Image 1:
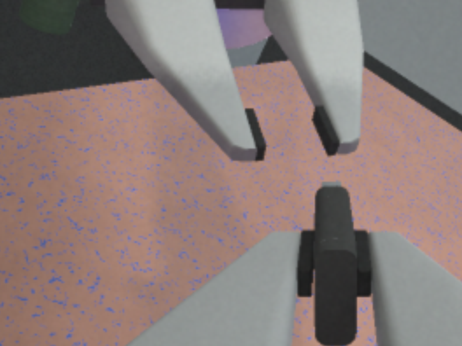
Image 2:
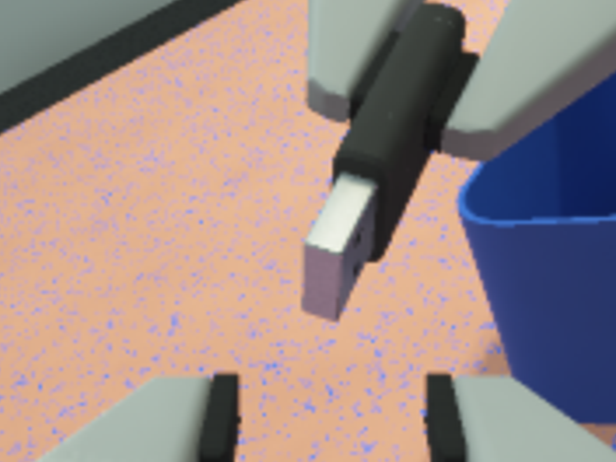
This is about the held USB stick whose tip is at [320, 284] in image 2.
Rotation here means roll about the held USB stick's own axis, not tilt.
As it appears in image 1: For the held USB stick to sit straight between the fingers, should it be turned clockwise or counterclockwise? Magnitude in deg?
0°
